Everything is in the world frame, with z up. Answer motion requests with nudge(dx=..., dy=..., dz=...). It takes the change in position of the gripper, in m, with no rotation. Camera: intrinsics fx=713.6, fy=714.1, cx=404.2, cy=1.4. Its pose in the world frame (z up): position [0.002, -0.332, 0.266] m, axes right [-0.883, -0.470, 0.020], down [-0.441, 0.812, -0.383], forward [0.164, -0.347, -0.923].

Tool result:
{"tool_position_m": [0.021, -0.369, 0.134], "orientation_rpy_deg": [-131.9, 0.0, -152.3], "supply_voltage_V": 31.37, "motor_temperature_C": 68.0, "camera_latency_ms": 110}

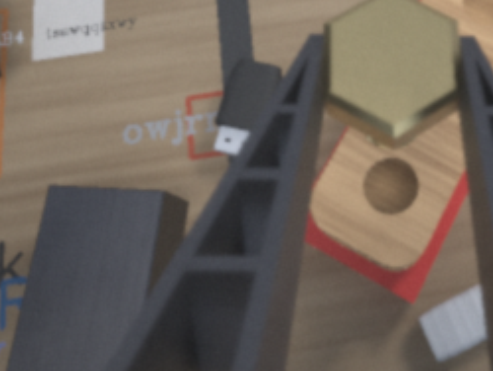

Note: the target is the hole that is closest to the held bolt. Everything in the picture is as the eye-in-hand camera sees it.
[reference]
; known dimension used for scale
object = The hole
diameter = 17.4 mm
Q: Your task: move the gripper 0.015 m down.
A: nudge(dx=0.000, dy=0.000, dz=-0.015)
